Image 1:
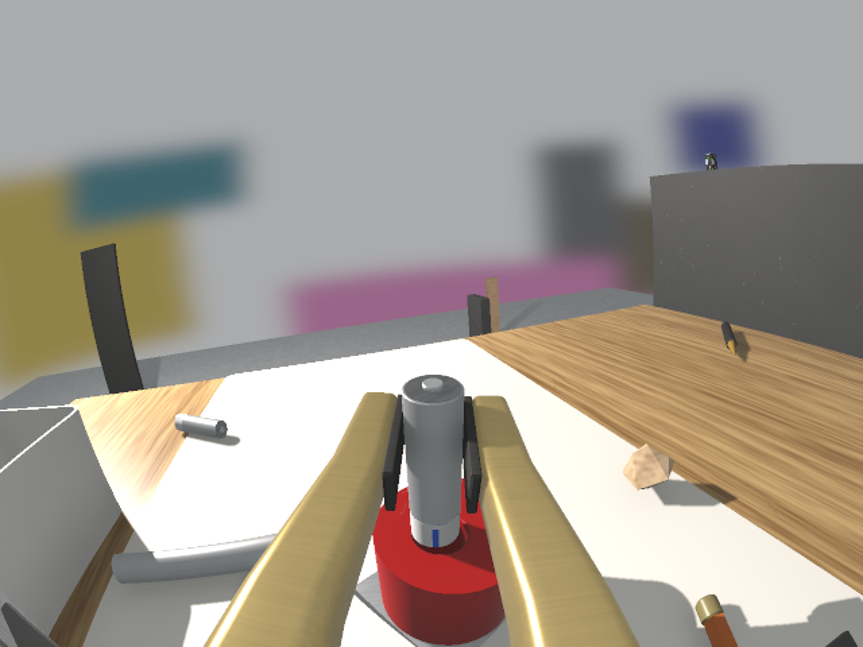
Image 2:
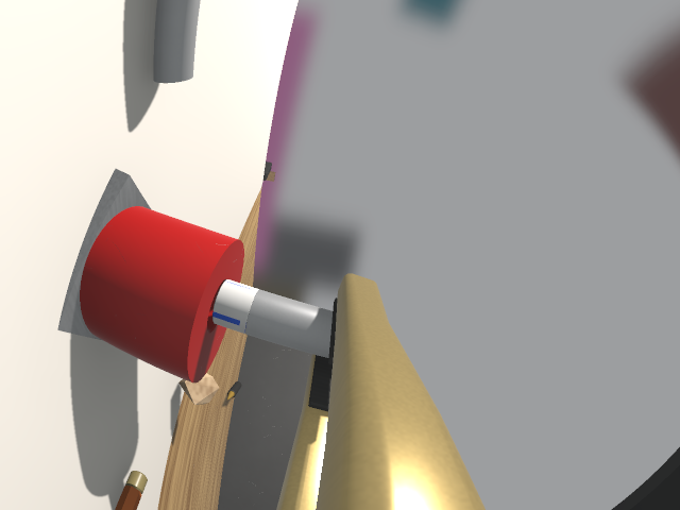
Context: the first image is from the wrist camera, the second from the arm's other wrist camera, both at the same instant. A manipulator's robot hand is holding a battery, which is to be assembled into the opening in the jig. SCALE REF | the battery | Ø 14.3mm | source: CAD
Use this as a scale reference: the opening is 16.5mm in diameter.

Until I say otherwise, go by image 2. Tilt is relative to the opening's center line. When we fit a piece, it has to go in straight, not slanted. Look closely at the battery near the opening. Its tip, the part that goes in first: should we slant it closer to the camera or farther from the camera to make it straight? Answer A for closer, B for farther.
A

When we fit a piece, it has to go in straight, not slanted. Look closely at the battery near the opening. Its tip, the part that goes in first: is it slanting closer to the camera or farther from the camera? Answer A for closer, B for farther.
B

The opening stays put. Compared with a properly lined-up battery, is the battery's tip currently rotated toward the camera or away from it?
The tip is rotated 2° away from the camera.

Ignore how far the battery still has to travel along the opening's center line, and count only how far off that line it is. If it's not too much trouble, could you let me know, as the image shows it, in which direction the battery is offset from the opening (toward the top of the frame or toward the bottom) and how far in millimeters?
Toward the top of the frame, 1.8 mm

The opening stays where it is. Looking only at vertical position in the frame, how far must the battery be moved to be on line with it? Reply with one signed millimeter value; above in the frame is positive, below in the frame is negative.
-1.8 mm
